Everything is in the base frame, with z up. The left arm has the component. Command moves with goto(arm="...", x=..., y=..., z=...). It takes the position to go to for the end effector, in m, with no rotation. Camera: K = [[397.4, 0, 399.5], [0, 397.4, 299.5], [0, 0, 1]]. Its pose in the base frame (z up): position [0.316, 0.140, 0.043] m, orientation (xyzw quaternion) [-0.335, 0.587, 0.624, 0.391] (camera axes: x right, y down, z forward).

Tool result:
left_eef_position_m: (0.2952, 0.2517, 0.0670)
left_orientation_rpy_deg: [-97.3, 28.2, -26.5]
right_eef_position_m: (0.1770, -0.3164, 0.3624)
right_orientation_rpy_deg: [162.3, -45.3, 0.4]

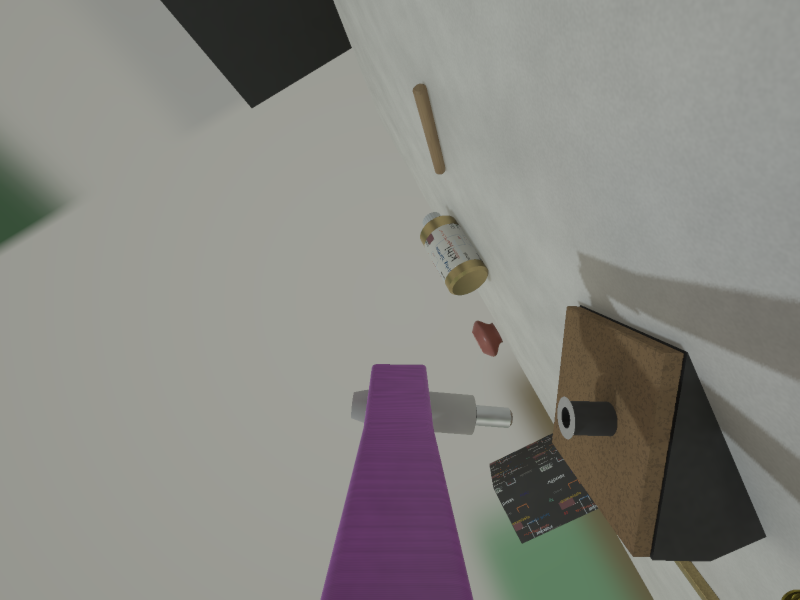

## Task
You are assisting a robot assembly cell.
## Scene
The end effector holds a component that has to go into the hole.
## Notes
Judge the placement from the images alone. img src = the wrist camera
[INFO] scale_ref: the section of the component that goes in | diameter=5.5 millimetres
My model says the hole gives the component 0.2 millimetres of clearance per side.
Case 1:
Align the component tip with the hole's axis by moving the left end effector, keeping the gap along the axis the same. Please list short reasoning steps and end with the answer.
Now at (0.2952, 0.2517, 0.0670)
Move by (0.0003, 0.0006, -0.0001)
x: 0.2952 + 0.0003 = 0.2955
y: 0.2517 + 0.0006 = 0.2523
z: 0.0670 - 0.0001 = 0.0669
So: goto(arm="left", x=0.2955, y=0.2523, z=0.0669)
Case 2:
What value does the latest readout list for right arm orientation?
[162.3, -45.3, 0.4]
